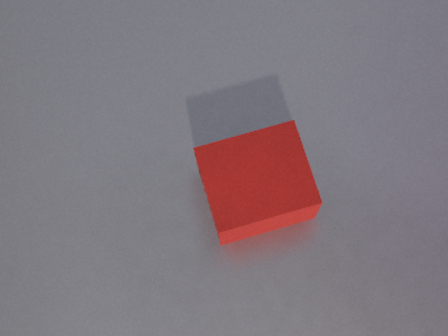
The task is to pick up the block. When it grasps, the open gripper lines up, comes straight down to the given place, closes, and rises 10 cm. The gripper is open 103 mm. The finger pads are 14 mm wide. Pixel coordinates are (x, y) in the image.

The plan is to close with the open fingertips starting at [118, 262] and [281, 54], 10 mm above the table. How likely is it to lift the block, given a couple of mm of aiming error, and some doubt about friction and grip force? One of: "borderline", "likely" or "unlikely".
unlikely
